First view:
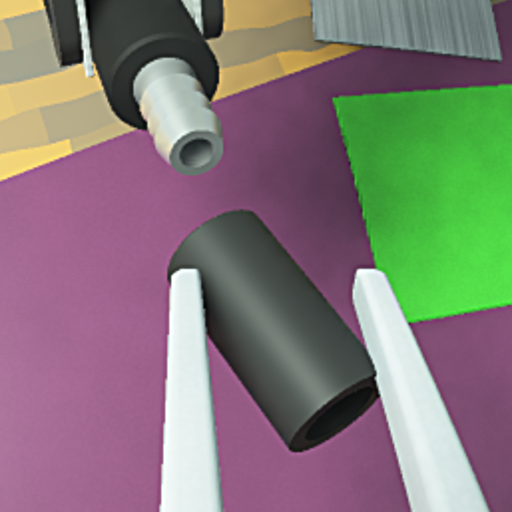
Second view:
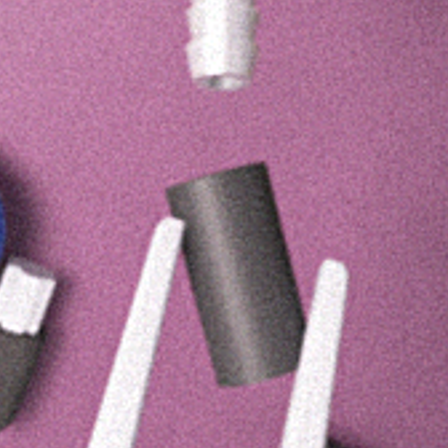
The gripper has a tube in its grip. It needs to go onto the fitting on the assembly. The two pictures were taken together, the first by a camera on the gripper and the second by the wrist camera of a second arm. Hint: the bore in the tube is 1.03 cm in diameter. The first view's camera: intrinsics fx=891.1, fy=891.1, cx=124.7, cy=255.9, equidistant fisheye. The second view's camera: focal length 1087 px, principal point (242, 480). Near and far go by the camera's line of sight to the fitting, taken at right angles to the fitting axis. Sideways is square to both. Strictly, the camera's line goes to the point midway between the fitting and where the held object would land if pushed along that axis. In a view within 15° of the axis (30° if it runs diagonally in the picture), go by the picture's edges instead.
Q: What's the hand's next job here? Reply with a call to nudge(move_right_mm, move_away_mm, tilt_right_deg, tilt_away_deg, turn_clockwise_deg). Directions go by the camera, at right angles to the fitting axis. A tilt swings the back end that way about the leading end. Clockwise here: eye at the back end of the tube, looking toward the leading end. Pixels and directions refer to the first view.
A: nudge(3.2, -8.1, -13, -15, 0)
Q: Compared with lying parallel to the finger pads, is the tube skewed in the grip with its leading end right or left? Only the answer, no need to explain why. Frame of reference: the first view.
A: Left
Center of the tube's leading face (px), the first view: (213, 249)
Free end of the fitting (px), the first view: (196, 153)
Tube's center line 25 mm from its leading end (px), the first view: (321, 390)
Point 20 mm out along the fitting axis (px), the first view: (241, 250)
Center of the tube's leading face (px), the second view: (215, 175)
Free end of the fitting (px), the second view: (222, 82)
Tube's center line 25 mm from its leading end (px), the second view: (260, 348)
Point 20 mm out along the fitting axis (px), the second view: (220, 234)
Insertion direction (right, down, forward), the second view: [0.02, -1.00, -0.03]
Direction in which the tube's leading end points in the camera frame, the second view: [-0.26, -0.94, -0.22]
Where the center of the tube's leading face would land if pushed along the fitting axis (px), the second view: (216, 102)
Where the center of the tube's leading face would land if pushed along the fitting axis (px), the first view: (193, 202)
